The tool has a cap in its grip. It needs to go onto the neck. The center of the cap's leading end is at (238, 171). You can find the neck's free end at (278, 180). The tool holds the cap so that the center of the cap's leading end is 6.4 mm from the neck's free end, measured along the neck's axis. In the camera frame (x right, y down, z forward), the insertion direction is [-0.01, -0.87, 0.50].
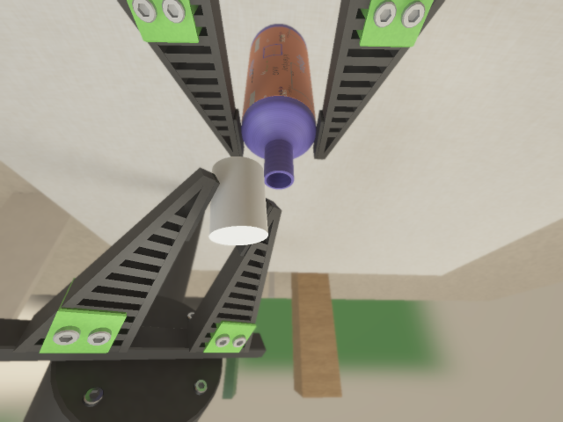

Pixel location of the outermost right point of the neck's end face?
(293, 181)
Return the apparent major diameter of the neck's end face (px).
31 px
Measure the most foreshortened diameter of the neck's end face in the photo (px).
19 px
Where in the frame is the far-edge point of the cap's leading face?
(239, 185)
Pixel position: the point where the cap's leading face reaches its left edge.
(212, 172)
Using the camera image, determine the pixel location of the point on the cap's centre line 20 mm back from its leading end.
(239, 222)
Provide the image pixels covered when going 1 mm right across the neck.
2.3
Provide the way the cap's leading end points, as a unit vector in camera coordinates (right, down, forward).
[-0.09, -0.90, 0.42]
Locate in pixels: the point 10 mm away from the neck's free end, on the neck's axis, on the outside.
(278, 200)
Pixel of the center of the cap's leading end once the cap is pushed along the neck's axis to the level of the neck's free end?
(239, 158)
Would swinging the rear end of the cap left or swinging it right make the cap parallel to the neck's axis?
Left
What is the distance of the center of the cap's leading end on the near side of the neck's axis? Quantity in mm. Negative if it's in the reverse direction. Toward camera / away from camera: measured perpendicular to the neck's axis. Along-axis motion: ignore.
12.1
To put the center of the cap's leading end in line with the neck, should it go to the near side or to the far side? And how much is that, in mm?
Far side, 12.1 mm
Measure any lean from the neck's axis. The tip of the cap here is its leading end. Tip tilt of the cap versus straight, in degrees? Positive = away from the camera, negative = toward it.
-5°
